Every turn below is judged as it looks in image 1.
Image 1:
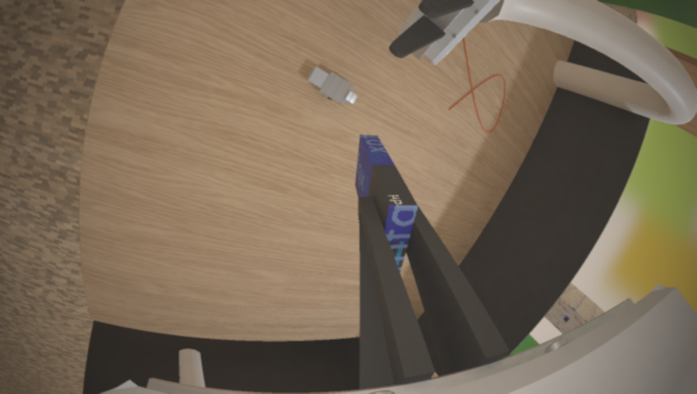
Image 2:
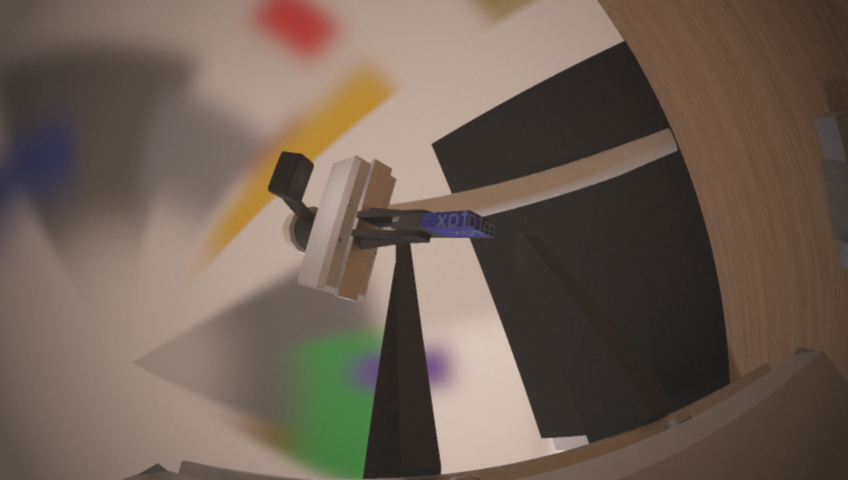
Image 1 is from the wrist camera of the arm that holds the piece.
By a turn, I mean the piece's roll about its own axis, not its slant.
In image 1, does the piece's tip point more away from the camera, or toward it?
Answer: away
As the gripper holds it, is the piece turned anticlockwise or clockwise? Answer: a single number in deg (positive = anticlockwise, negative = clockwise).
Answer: -5.3
